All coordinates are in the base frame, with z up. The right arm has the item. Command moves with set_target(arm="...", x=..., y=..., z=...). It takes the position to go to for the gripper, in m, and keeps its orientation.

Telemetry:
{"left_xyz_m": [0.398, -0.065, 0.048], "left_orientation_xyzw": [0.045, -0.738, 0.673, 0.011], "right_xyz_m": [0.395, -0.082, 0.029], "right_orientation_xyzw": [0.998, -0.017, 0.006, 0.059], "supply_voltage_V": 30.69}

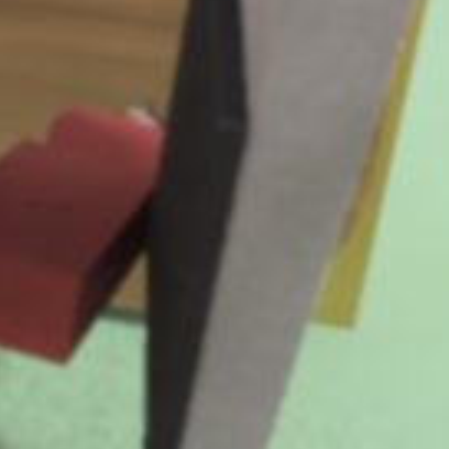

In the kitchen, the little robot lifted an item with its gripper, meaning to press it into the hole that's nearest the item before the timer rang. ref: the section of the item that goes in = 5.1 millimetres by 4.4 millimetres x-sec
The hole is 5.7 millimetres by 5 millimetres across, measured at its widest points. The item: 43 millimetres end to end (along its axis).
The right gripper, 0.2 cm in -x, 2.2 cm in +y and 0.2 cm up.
set_target(arm="right", x=0.393, y=-0.060, z=0.031)
